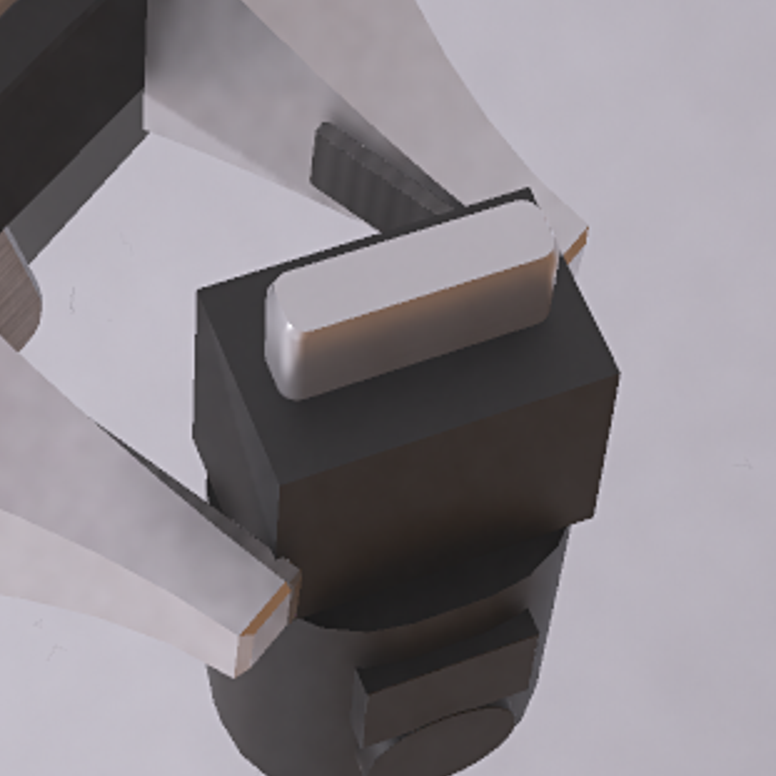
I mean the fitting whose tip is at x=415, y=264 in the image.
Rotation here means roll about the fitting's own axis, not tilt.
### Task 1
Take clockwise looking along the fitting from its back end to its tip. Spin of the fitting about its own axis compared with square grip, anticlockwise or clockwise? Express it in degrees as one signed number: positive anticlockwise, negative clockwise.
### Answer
32
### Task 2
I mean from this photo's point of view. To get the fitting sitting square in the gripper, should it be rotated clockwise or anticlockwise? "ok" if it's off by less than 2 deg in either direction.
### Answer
Anticlockwise
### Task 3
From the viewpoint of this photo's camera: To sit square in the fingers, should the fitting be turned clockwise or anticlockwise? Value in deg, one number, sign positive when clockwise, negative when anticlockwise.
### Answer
-32
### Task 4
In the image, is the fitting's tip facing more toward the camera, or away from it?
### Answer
Toward
